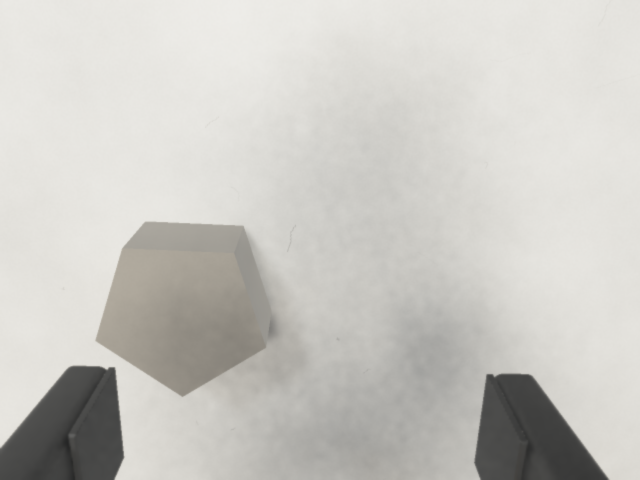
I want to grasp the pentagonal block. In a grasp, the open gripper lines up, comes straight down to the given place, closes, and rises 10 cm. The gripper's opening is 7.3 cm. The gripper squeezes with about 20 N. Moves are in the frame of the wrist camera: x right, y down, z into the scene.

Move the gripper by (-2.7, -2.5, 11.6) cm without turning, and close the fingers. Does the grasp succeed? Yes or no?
No

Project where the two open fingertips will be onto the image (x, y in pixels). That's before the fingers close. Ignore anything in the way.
(150, 264) and (334, 268)

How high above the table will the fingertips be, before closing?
1.0 cm
